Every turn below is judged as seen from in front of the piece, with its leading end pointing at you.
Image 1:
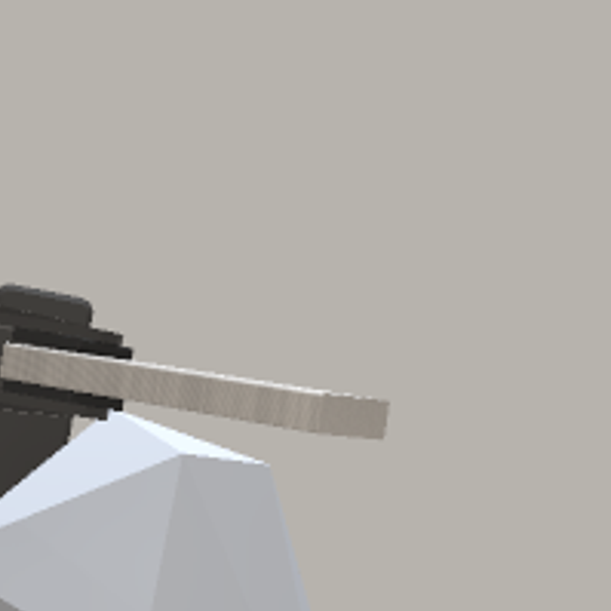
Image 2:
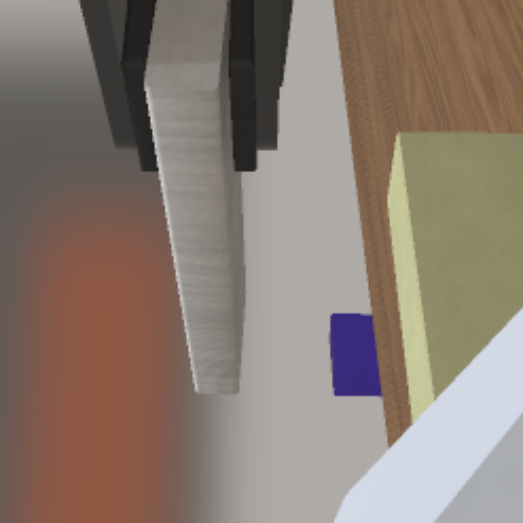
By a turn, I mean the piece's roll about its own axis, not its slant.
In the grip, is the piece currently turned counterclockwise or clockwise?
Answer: Counterclockwise
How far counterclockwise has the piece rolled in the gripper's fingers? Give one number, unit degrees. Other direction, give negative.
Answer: 3.2
